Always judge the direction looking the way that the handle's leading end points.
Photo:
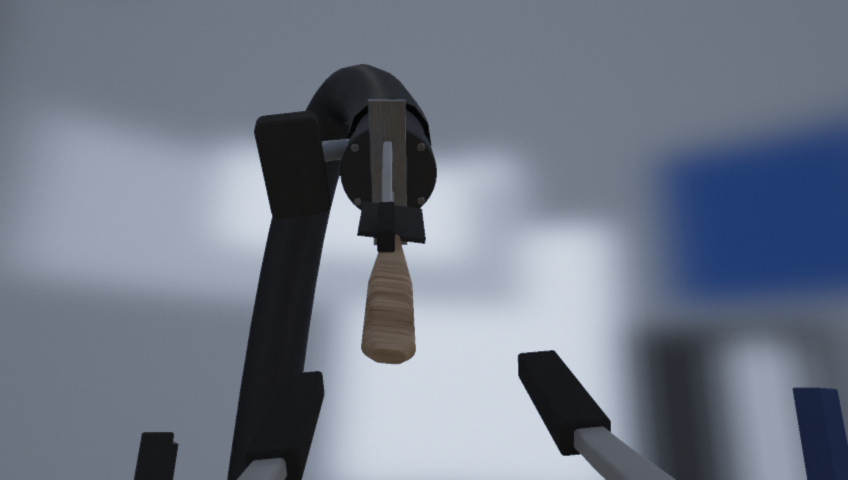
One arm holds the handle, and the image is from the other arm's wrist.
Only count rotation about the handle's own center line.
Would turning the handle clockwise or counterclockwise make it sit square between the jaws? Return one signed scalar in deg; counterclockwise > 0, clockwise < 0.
-9
